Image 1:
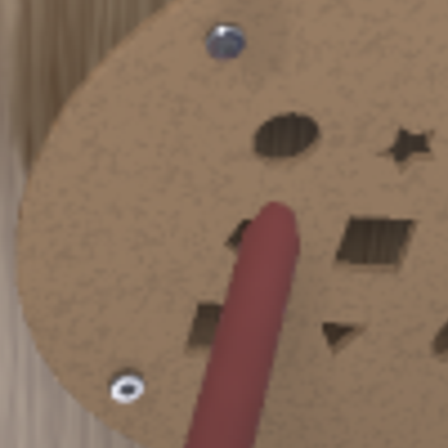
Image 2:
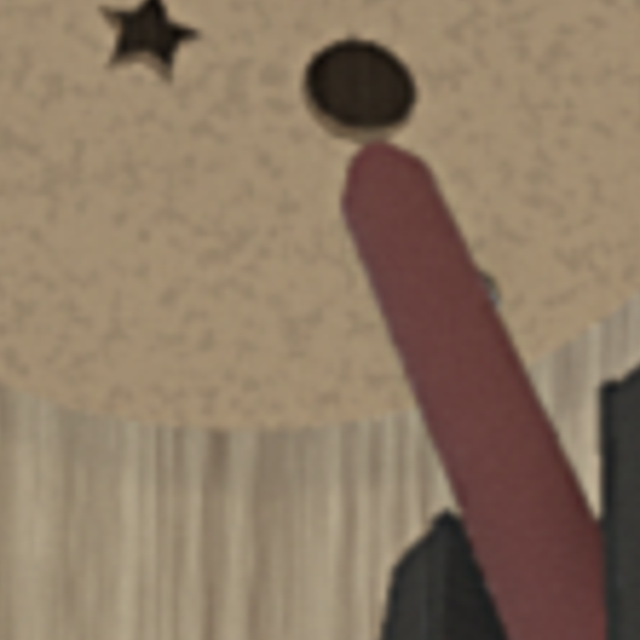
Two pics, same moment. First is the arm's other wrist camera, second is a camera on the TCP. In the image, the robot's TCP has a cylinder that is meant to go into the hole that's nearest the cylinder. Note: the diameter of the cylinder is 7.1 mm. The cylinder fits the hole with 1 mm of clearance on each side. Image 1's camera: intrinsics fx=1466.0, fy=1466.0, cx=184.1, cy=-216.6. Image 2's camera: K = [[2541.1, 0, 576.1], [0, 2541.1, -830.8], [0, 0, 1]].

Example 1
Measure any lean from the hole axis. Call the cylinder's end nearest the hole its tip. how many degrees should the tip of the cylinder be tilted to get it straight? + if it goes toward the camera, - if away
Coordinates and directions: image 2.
+12°
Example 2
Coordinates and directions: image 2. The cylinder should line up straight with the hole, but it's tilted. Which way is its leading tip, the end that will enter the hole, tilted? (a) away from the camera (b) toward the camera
a
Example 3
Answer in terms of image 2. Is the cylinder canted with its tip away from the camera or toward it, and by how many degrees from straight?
Tip away from the camera, 12°
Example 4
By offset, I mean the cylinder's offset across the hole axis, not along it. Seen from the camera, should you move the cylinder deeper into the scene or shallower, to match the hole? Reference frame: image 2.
Deeper
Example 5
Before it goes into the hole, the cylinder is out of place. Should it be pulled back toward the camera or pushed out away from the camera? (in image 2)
Pushed out
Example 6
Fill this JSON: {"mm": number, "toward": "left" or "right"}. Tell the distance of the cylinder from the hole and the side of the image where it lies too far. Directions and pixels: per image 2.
{"mm": 3.0, "toward": "right"}
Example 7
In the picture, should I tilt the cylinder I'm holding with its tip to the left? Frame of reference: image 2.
No
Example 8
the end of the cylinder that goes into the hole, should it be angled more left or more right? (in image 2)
right
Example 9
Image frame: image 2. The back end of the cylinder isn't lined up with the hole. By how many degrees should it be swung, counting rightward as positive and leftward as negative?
-21°
